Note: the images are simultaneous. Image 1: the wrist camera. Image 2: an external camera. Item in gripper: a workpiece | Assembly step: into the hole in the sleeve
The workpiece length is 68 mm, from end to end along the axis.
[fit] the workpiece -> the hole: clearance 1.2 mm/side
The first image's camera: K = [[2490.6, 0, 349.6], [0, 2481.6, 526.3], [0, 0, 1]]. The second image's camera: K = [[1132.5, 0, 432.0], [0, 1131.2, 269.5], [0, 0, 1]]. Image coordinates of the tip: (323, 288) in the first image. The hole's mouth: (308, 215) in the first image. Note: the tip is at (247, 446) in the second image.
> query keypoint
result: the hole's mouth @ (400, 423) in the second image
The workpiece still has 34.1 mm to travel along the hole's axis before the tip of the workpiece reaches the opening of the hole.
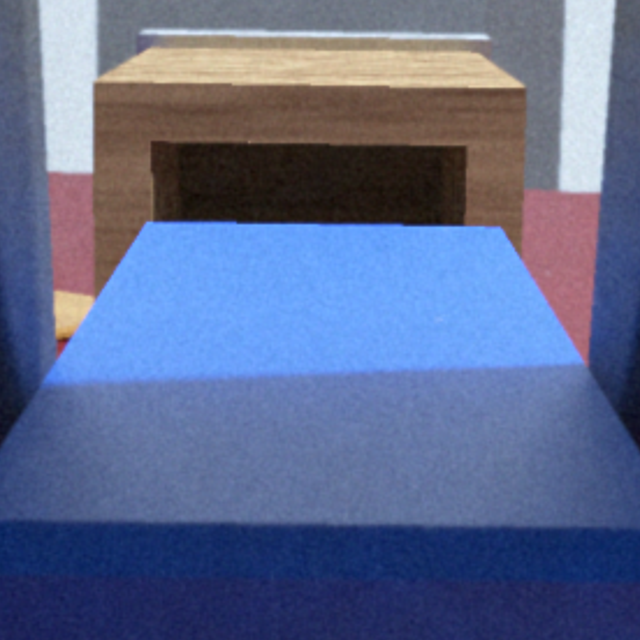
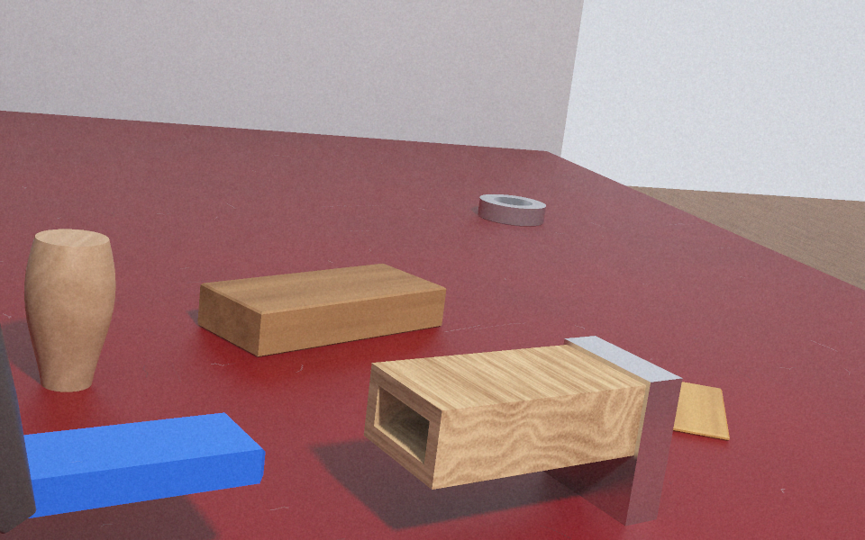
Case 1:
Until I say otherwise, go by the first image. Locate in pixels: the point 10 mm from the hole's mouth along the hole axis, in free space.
(307, 233)

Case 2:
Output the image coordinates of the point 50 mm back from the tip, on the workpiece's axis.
(320, 505)

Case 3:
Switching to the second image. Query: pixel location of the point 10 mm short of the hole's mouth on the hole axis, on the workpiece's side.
(357, 429)

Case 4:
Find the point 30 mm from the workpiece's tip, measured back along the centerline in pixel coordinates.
(85, 467)

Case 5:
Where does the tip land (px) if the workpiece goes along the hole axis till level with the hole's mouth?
(403, 425)

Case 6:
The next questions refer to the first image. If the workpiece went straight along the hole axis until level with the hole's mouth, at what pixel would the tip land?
(324, 217)

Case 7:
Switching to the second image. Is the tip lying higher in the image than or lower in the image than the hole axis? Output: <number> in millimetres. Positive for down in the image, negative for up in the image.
0.5

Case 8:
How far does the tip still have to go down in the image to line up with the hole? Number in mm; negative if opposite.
-0.5

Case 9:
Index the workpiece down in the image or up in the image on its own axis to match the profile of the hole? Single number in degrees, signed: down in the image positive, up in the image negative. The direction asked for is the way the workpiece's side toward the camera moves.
0

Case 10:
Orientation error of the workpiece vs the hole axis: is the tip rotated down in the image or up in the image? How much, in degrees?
0°

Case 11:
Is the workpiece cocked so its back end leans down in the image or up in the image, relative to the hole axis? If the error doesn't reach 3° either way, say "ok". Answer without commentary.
ok

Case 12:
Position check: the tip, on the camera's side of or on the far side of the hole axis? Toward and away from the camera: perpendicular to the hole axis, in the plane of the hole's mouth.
Camera's side

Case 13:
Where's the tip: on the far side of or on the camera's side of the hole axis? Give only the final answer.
Camera's side

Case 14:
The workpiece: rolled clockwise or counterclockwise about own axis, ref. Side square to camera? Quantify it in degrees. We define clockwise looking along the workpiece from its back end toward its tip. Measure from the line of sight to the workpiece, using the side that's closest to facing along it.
Clockwise, 26°

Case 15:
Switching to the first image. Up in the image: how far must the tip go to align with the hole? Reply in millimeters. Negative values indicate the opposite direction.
0.1
